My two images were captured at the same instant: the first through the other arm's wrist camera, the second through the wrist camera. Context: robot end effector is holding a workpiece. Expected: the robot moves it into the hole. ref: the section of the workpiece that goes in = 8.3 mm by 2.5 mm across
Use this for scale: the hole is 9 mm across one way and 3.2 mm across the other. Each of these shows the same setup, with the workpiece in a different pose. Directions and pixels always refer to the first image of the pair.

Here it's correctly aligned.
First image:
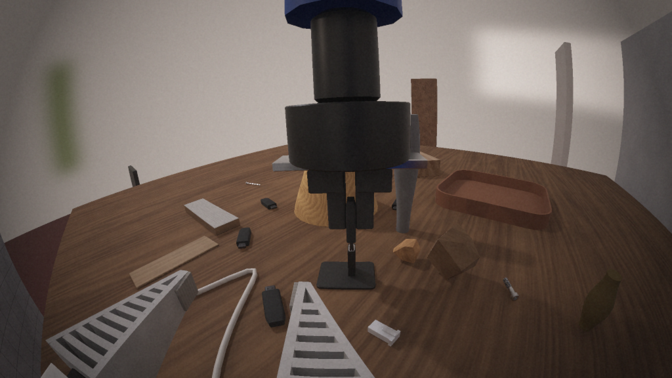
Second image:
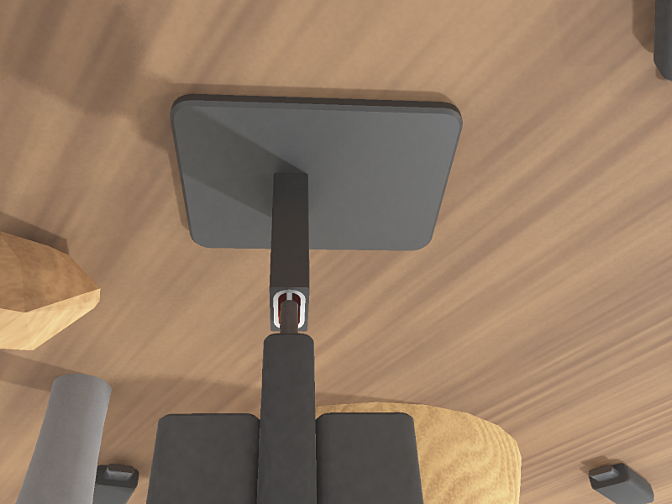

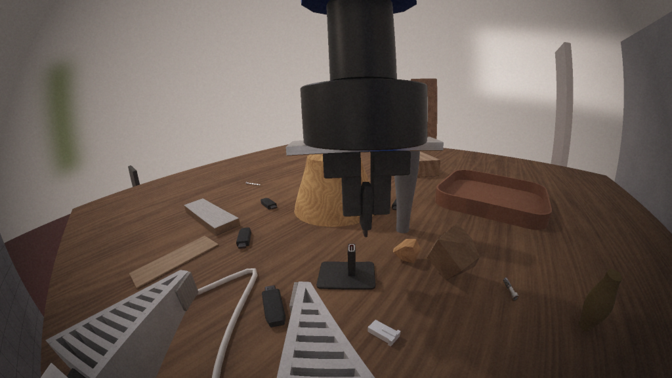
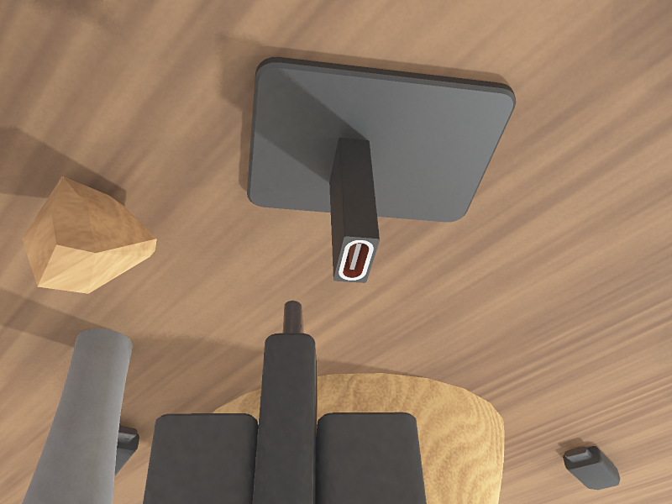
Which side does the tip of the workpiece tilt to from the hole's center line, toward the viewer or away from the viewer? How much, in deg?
0°
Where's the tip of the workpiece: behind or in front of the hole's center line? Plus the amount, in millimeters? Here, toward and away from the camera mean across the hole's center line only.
in front, 0.7 mm
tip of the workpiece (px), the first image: (365, 234)
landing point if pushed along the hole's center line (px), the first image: (364, 248)

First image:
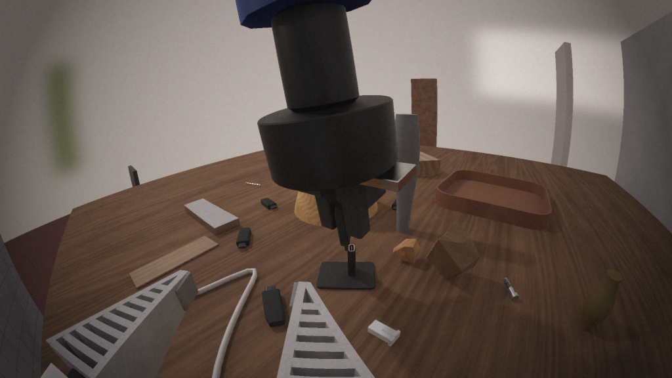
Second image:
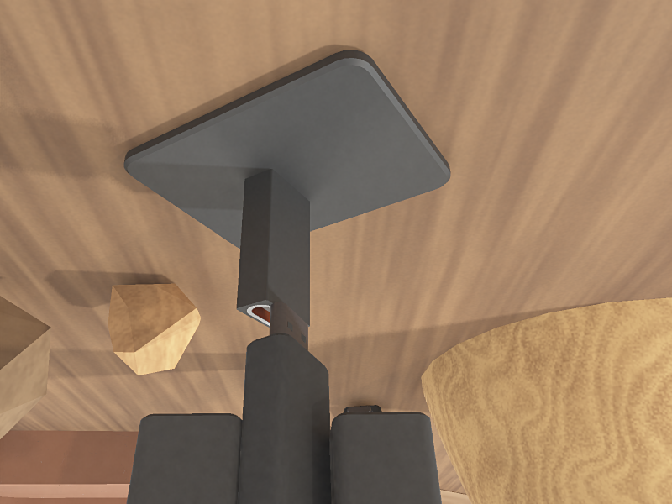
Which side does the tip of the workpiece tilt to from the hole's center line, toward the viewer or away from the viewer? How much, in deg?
away, 8°
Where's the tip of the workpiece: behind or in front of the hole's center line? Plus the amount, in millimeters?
in front, 0.7 mm
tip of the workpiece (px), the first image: (347, 247)
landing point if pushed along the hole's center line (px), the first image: (347, 248)

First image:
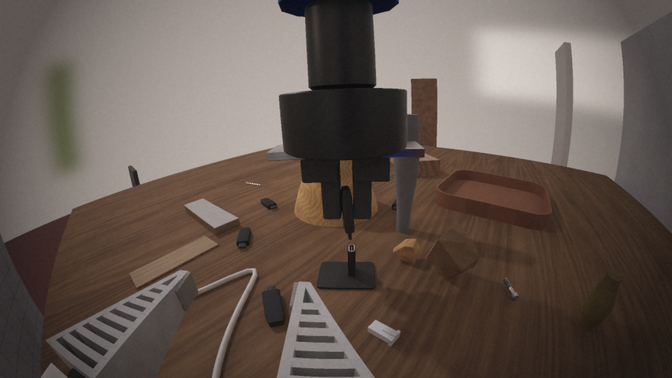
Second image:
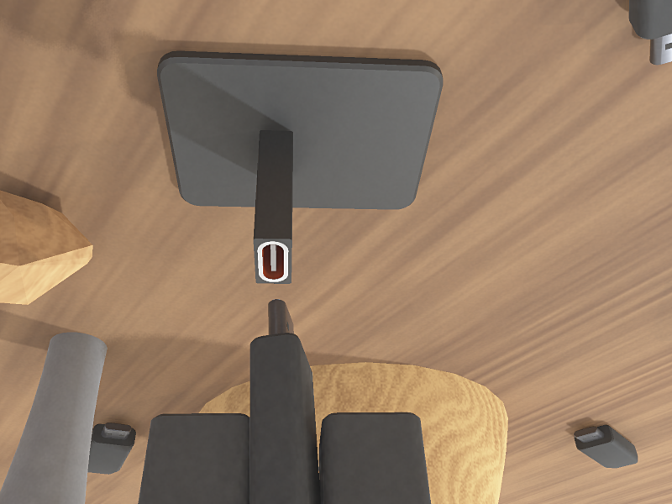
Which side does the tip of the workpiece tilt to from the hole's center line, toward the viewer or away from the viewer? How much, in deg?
0°
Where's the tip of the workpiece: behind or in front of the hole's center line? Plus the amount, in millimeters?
behind, 0.7 mm
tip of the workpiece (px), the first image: (349, 237)
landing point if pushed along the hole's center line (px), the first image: (349, 247)
